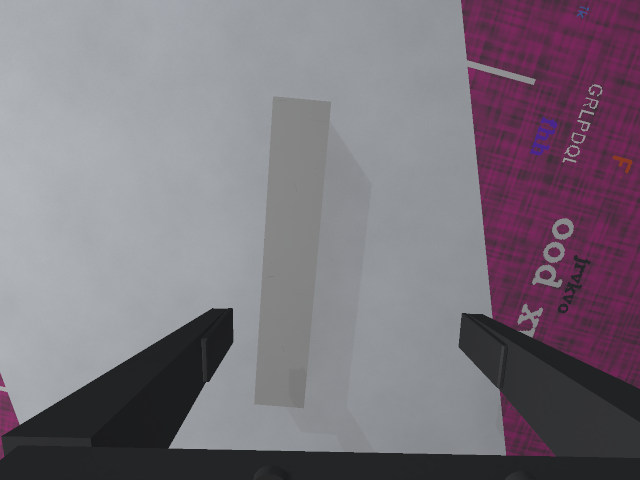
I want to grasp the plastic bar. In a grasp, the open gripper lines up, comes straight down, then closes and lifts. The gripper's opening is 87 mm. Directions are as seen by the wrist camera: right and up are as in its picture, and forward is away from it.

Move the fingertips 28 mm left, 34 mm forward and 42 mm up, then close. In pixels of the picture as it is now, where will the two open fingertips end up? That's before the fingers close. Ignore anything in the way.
(198, 221) and (370, 225)

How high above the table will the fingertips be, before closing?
18 mm

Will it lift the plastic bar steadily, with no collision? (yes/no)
yes

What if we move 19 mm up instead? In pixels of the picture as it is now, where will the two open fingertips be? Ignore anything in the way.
(233, 276) and (459, 281)

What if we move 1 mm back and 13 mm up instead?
(232, 291) and (461, 296)
